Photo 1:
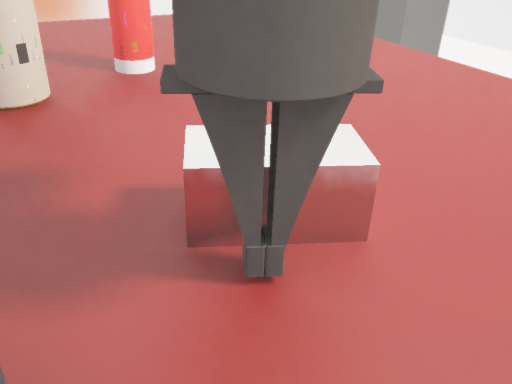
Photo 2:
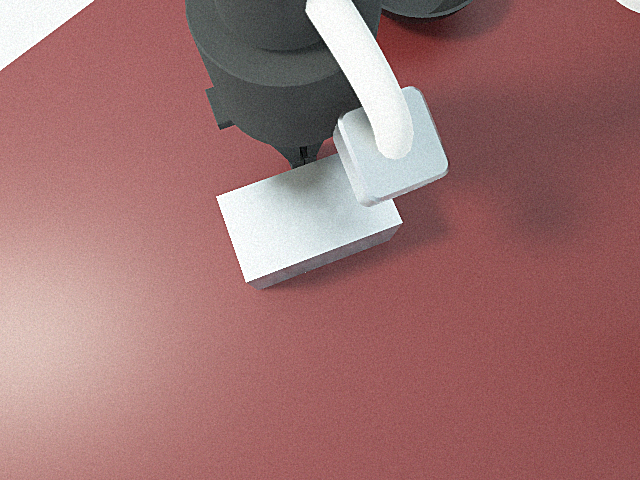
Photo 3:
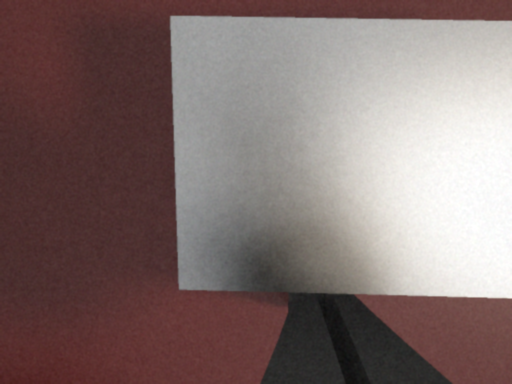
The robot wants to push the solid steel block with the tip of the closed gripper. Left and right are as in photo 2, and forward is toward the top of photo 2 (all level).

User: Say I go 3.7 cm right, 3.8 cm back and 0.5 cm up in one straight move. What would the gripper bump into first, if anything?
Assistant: The solid steel block
